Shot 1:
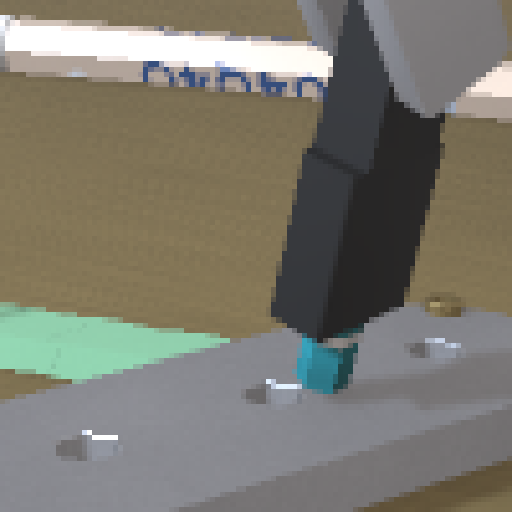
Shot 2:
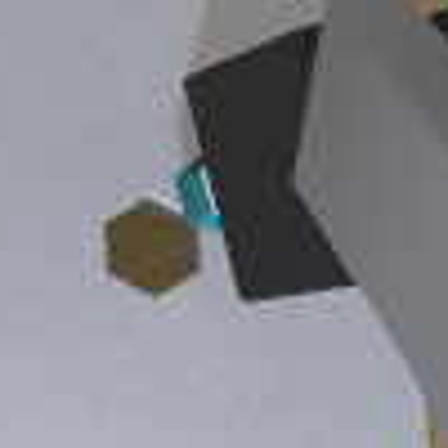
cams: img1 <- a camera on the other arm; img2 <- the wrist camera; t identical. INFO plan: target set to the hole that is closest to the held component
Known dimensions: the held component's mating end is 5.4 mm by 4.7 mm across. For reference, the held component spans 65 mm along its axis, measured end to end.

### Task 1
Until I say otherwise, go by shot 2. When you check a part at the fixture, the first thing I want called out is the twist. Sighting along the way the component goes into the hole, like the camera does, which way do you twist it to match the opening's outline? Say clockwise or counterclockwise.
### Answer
clockwise
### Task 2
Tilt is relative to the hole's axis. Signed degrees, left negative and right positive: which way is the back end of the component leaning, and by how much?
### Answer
+13°
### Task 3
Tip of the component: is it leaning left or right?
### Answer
Left.
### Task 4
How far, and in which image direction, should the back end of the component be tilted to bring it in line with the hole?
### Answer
13° to the left
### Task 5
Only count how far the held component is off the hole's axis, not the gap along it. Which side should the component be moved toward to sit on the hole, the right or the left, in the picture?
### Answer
left
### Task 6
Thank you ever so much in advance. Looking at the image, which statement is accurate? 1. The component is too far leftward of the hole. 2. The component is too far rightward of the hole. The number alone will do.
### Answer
2
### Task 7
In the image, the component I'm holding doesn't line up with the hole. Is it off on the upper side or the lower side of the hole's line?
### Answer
upper
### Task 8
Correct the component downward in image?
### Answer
Yes
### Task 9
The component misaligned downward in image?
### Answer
No
